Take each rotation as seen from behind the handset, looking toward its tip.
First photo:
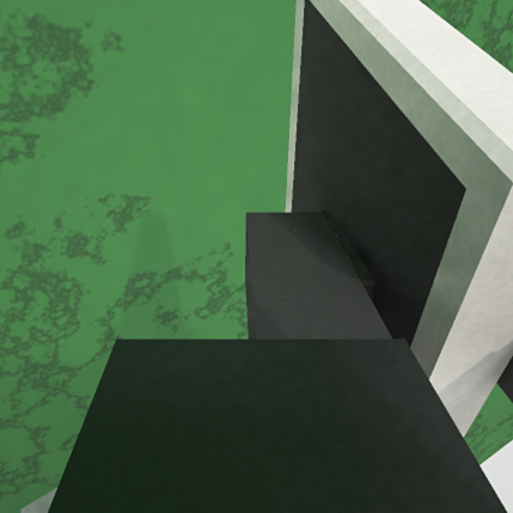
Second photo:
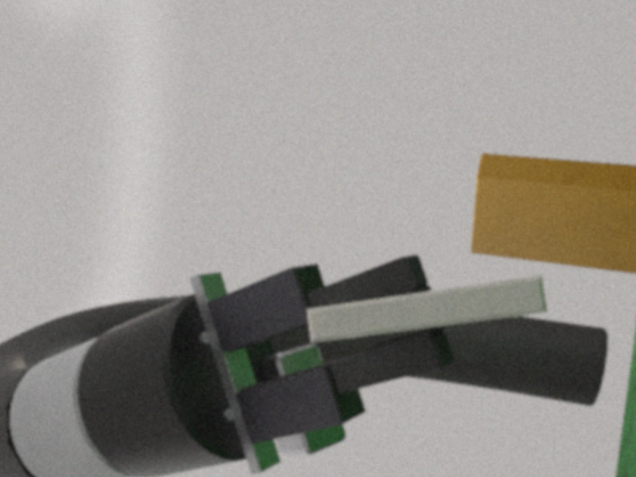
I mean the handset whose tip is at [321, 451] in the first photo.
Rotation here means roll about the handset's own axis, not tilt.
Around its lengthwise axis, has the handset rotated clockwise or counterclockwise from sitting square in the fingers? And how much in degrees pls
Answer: Counterclockwise, 10°
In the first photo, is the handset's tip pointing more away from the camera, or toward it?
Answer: Away
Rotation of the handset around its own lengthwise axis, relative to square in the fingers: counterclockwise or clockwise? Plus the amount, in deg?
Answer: Counterclockwise, 10°
